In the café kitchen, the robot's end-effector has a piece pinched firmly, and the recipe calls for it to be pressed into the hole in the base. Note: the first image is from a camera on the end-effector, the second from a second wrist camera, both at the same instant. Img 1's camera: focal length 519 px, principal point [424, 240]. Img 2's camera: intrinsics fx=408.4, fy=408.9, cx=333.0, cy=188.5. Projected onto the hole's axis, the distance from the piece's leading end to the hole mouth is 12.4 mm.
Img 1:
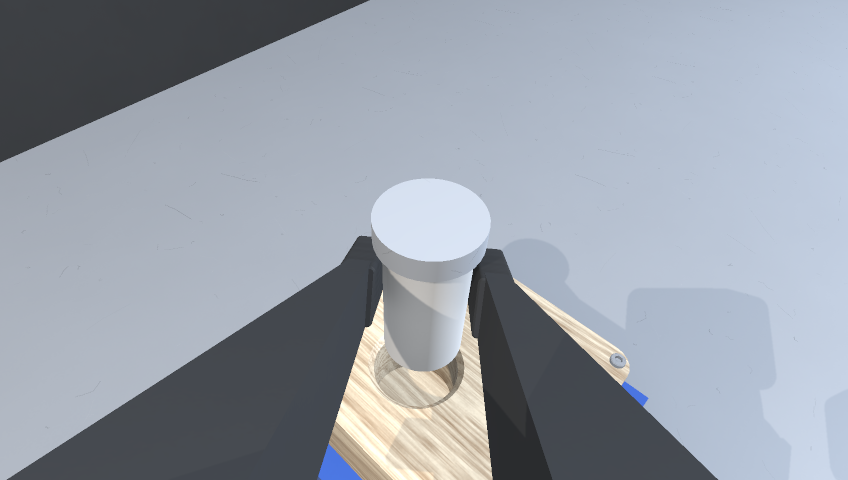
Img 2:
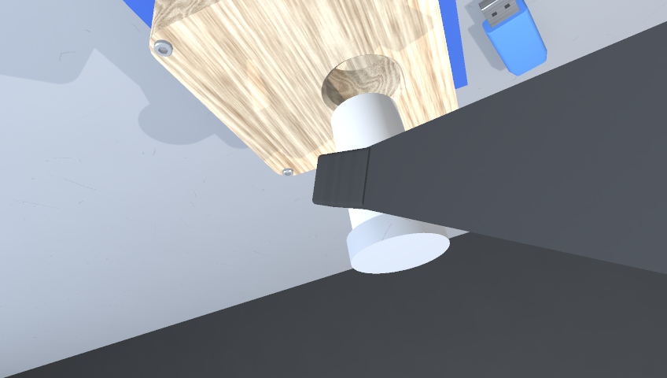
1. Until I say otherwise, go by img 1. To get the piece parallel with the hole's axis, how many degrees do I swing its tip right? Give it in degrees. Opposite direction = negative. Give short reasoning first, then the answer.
Tip at [422, 338]
50 mm back along its center line: [429, 233]
If it were straight, that would be at [433, 229]
The difference has a component of 3.7 px left
At about 3.8 px/mm, that's 3.7 / 3.8 = 1.0 mm
Its back end leans asin(1.0 / 50) = 1° that way, so its tip points right
=> -1
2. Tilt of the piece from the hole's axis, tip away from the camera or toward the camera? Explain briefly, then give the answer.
If it were straight, the piece would be seen about 35° from end-on
It's seen about 33° from end-on
Its back end leans 35 - 33 = 2° toward the camera, so its tip points away from the camera
=> away
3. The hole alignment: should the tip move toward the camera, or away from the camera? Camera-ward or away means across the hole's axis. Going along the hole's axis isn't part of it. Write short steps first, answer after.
Img 1: tip at [422, 338], hole at [416, 364]
Img 2: tip at [363, 115], hole at [364, 88]
Let g be the gap along the axis, d the offset away from img 1's camera, and s the offset to the right in img 1
s ≈ 1.2 mm
In img 1 it looks 8.3 mm out along the axis: 0.53 g + 0.85 d - 0.01 s = 8.3
In img 2 it looks 9.6 mm out along the axis: 0.74 g + 0.5 d - 0.45 s = 9.6
Solving: g = 12.3 mm, d = 2.1 mm
=> toward
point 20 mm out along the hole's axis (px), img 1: [419, 329]
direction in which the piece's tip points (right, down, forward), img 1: [-0.04, 0.69, 0.72]
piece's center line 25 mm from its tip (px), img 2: [378, 170]
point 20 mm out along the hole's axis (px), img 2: [373, 129]
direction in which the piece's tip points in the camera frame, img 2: [-0.16, -0.85, 0.51]
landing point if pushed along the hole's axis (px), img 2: [358, 90]
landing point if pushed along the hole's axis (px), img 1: [420, 359]
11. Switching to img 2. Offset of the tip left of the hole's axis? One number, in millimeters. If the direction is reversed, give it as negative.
+2.2
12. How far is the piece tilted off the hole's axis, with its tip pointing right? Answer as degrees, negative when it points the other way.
-2
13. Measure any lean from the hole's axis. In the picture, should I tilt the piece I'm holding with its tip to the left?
No
